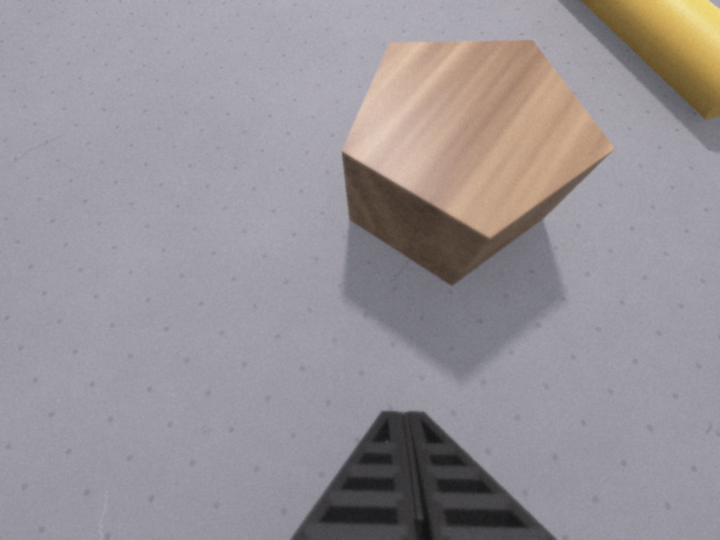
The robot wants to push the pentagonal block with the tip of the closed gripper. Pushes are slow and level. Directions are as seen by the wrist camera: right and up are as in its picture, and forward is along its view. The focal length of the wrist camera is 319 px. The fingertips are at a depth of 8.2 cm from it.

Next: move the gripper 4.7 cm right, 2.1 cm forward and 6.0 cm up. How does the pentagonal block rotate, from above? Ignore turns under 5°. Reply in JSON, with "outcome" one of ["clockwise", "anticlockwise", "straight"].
{"outcome": "anticlockwise"}
